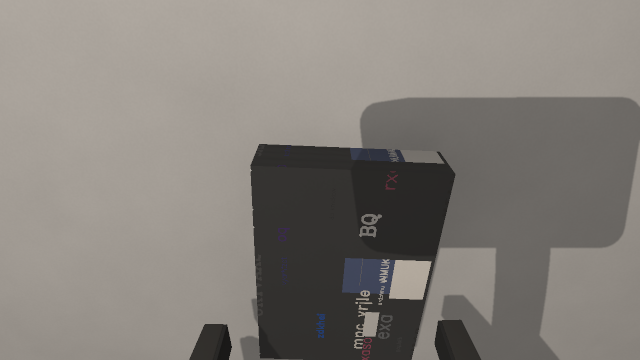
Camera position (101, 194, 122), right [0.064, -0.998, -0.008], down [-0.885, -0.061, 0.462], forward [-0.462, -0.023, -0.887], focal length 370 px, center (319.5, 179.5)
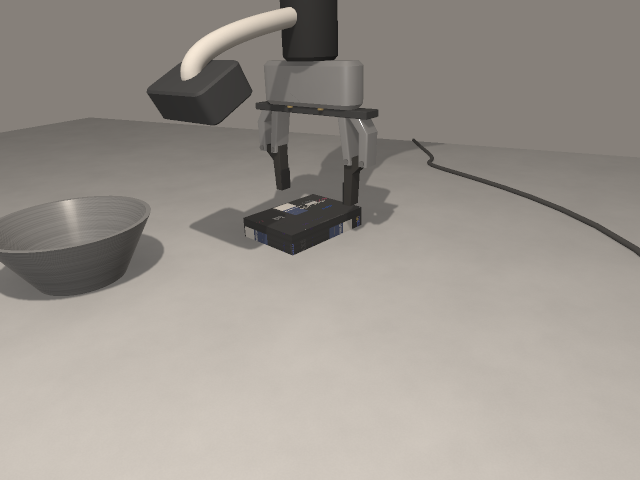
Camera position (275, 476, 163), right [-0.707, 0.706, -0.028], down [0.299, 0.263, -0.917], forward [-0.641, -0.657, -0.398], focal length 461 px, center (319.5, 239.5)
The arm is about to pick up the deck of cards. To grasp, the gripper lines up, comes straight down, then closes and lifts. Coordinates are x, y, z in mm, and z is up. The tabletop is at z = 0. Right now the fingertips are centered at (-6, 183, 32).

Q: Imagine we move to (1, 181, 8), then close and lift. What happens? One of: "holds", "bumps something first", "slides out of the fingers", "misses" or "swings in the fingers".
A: holds

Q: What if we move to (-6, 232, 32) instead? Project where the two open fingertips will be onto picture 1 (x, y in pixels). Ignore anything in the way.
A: (90, 328) and (296, 324)

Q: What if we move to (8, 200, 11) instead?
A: (196, 262) and (385, 258)

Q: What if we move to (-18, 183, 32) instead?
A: (231, 357) and (429, 354)
